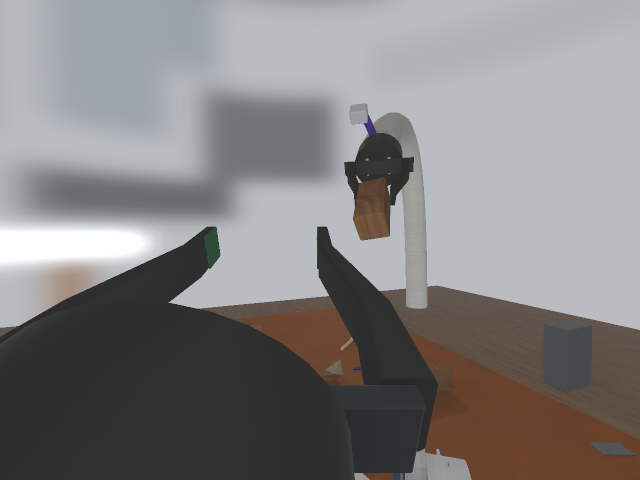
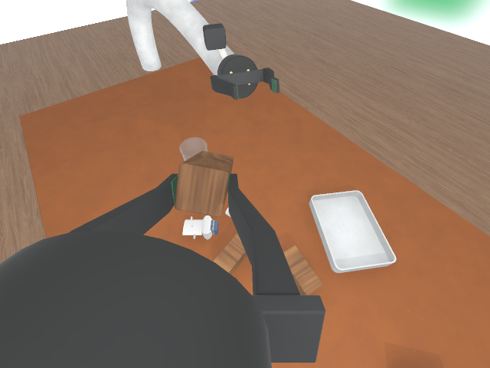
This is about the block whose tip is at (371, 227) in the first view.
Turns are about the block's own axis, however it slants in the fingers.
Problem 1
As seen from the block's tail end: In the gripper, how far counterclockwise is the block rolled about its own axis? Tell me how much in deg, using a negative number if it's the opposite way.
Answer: -11
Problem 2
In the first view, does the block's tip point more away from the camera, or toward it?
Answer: Toward
